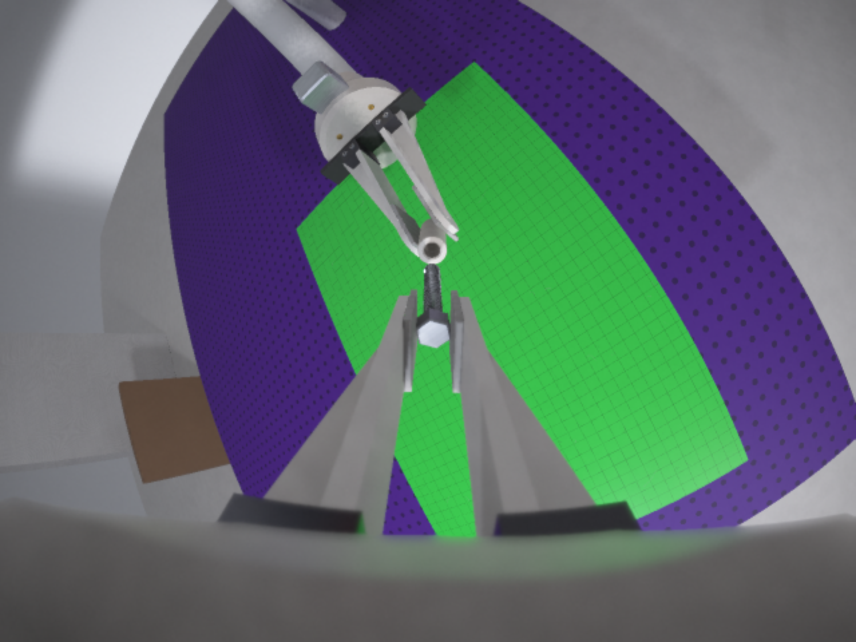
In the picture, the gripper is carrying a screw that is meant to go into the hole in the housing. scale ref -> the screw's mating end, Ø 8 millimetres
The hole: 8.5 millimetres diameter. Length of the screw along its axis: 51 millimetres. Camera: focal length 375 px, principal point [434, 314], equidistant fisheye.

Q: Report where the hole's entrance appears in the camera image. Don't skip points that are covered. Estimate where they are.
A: [432, 250]
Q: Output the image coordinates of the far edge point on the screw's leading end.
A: [431, 277]
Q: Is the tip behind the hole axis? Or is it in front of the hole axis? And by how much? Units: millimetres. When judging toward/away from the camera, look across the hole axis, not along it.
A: Behind, 5 mm
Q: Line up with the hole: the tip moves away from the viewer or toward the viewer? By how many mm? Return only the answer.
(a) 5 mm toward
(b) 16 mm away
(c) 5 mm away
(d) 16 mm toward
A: a
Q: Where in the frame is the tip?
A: [432, 270]
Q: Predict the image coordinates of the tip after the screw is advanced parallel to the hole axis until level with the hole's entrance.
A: [432, 259]
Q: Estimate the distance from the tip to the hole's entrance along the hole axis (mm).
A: 16 mm
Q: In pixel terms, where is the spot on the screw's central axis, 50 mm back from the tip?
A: [433, 333]
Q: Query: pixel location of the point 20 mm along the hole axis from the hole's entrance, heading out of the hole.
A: [431, 264]
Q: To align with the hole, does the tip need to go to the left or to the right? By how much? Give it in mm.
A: 0 mm
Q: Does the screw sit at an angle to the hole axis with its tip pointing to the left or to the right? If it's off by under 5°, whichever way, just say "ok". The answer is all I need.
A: ok
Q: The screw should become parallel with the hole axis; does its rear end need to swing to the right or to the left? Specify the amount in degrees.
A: Left, 1.6°
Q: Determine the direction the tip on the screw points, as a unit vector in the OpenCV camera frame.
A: [-0.02, -0.56, 0.83]
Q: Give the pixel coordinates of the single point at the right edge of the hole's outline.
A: [440, 251]
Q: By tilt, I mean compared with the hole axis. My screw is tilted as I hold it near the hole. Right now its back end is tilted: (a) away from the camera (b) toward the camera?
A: a
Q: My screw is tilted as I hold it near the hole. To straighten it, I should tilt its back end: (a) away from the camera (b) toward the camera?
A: b
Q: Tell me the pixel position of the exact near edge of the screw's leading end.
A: [432, 263]
